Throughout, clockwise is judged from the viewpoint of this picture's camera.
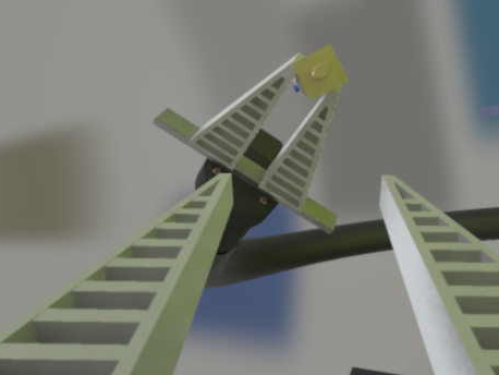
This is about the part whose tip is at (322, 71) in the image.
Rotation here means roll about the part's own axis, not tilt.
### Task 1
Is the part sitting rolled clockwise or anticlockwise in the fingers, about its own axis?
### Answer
Clockwise

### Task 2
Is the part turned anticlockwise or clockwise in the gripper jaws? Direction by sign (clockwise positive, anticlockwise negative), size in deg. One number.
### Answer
29

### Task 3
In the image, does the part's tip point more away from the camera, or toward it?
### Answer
Toward
